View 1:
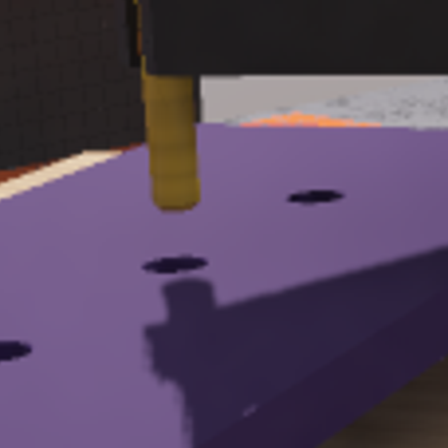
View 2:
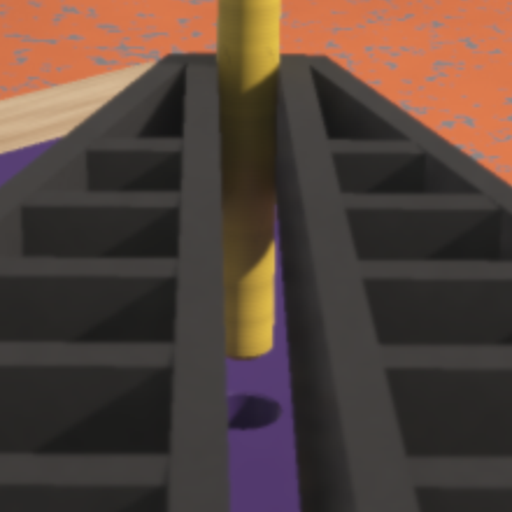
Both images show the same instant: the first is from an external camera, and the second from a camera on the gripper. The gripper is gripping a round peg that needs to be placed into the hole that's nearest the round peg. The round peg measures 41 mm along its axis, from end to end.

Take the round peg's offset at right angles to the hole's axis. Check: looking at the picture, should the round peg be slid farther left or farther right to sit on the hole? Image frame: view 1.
Farther left
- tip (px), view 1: [177, 208]
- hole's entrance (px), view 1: [175, 264]
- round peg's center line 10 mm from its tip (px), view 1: [169, 110]
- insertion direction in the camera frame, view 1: [0.08, 0.99, 0.15]
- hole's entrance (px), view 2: [241, 410]
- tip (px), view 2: [242, 351]
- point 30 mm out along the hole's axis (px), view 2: [247, 68]
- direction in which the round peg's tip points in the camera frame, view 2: [-0.01, 0.96, 0.29]
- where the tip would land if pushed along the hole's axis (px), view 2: [241, 413]
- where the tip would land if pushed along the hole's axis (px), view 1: [181, 263]
